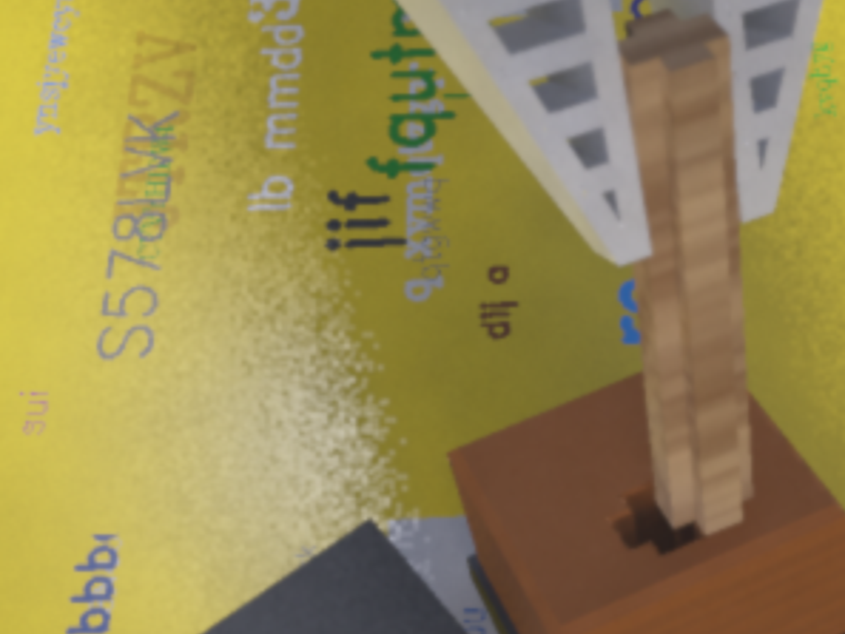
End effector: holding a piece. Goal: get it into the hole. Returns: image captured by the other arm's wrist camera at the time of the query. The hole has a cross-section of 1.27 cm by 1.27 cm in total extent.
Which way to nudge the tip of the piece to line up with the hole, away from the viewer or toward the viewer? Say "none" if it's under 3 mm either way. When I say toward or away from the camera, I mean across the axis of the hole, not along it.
none
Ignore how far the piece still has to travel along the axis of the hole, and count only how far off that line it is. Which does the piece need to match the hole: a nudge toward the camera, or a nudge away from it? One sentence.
It needs a nudge toward the camera.
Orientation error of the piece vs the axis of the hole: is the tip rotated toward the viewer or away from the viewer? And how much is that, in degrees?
1° away
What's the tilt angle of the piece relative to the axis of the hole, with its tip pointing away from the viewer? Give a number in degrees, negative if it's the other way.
+1
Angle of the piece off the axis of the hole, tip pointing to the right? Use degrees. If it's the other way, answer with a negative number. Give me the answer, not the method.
-3
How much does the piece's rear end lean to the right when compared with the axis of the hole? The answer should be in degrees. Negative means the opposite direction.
+3
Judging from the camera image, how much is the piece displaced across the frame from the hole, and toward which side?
6.1 mm toward the right
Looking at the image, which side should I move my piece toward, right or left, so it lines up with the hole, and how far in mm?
Left, 6.1 mm
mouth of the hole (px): (662, 515)
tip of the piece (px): (704, 499)
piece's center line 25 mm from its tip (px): (694, 365)
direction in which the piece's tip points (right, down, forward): [0.07, 0.73, 0.68]
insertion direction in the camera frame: [0.14, 0.73, 0.67]
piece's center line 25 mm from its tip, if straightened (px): (682, 365)
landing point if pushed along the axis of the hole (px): (705, 502)
